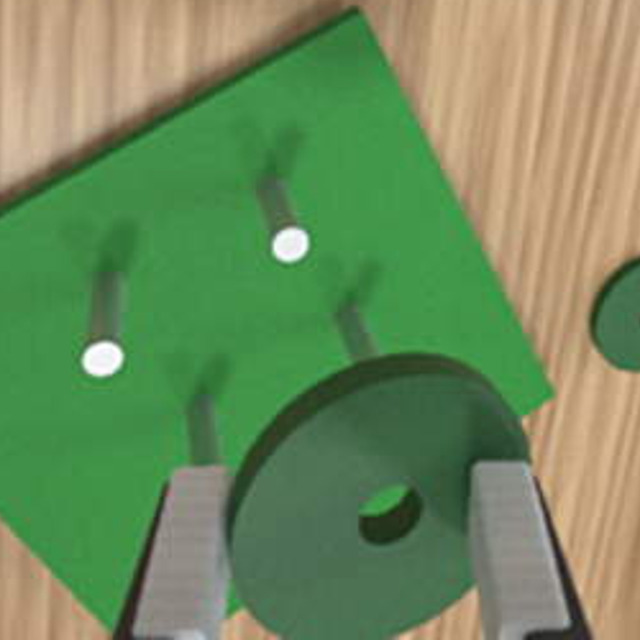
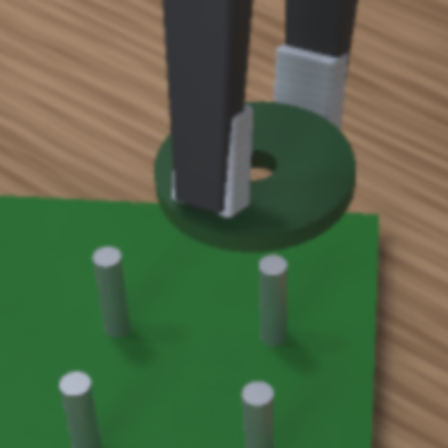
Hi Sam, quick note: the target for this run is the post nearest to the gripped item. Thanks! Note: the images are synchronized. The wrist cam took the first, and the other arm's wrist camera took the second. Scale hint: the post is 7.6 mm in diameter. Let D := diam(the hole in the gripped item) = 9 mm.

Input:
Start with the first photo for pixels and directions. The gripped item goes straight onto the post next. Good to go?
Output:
No. Shift the gripped item 1 mm away from the camera. Then slide it straight on.
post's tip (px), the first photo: (290, 244)
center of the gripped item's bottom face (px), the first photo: (378, 486)
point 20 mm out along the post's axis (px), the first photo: (309, 295)
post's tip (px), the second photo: (257, 393)
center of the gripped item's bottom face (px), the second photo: (255, 182)
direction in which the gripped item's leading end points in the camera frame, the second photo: [0.00, 0.67, 0.74]
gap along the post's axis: 67 mm
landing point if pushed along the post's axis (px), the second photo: (261, 393)
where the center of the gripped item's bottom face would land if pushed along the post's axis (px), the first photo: (288, 242)
